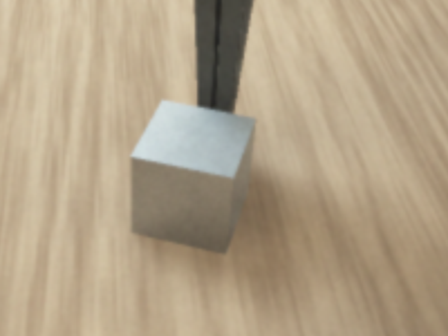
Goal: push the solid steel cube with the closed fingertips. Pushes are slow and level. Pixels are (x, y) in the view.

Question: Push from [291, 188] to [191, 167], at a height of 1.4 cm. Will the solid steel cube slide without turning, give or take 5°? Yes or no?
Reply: No
